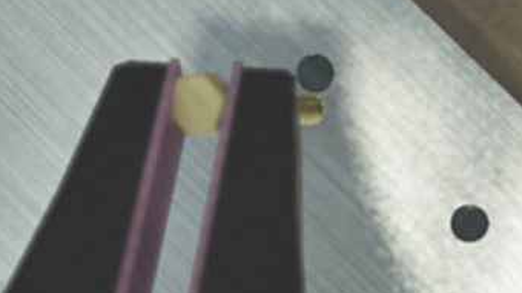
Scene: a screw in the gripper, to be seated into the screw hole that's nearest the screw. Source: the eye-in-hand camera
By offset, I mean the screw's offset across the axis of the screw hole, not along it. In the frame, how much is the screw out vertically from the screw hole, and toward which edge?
3.5 mm, toward the bottom edge
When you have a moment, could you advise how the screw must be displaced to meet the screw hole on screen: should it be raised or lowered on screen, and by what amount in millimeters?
Raised, 3.5 mm
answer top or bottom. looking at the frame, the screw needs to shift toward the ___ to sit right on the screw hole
top
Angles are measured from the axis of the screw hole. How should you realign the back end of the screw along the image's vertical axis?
Tilt it down
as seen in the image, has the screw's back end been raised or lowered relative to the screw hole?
it's been raised.
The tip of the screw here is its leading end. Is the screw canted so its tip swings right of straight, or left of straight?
Right
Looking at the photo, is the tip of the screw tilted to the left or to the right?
To the right.
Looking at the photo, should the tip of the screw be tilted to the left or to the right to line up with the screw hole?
To the left.
